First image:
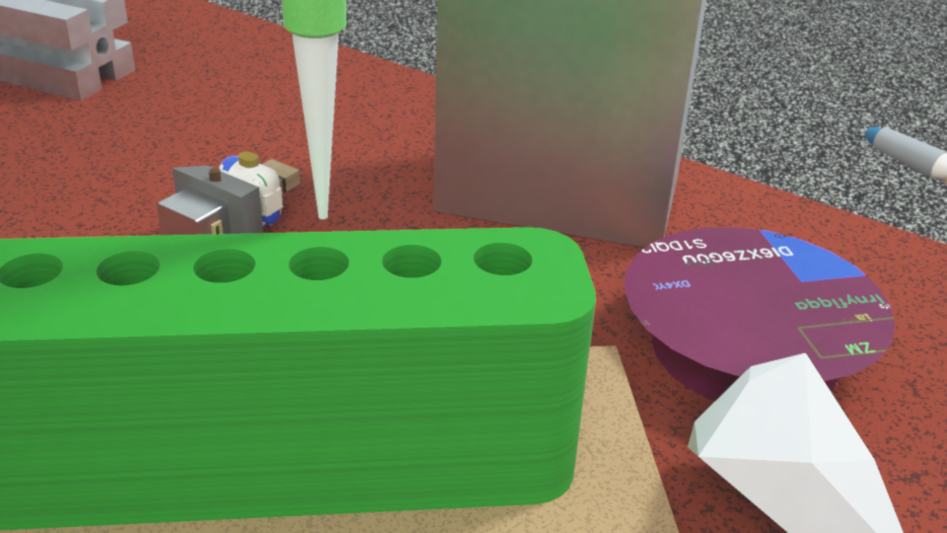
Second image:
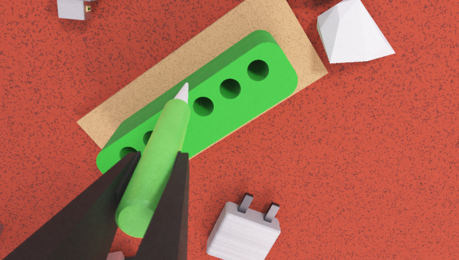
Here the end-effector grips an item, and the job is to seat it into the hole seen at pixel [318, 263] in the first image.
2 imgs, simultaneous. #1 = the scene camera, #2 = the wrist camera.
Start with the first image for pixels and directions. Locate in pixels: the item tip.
[323, 216]
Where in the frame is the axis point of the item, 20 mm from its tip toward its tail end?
[319, 127]
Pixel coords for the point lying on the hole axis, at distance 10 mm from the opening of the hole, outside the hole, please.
[316, 218]
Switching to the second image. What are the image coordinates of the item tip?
[186, 84]
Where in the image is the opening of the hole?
[203, 106]
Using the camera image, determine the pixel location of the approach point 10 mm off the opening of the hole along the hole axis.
[202, 113]
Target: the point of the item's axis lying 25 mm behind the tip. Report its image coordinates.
[181, 99]
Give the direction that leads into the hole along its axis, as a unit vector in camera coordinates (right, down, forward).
[0.00, -0.40, 0.92]
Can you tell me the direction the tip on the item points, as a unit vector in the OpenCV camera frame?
[-0.01, -0.40, 0.92]
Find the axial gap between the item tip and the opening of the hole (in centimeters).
0.09
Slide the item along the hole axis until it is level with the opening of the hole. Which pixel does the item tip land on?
[187, 83]
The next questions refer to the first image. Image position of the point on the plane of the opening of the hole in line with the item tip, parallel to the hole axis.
[323, 220]
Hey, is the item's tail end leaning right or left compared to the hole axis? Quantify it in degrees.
1° right
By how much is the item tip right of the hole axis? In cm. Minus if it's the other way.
0.13
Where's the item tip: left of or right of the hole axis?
Right
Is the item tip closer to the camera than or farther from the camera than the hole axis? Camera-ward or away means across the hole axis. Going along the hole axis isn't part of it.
Farther
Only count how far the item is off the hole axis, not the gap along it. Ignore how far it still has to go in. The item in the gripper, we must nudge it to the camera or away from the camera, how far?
To the camera, 15.3 mm.
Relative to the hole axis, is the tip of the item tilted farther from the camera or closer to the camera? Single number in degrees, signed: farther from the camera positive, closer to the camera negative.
0
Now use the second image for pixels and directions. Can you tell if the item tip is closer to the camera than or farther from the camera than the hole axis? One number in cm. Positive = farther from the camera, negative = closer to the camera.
-0.99
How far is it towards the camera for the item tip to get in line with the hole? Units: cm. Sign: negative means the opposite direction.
-0.99
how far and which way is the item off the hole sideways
11.8 mm left
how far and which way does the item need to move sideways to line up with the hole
11.8 mm right
